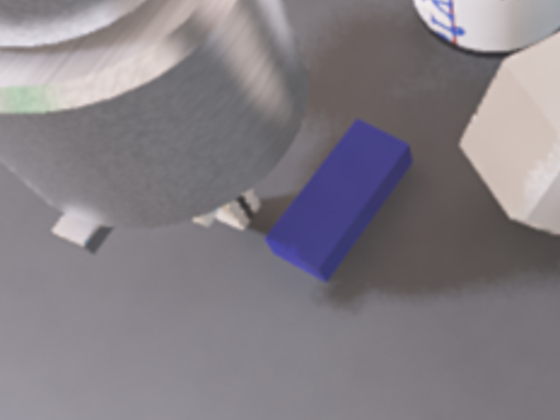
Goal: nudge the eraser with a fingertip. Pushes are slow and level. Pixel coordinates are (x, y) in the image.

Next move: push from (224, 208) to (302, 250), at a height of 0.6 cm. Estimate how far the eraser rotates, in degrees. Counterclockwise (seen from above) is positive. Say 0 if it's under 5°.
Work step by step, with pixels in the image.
In the image, it goes mostly right.
The center of mass is at (342, 198).
The push's line passes below the center of mass.
Pushing right, below the center of mass, turns it counterclockwise.
Answer: 25
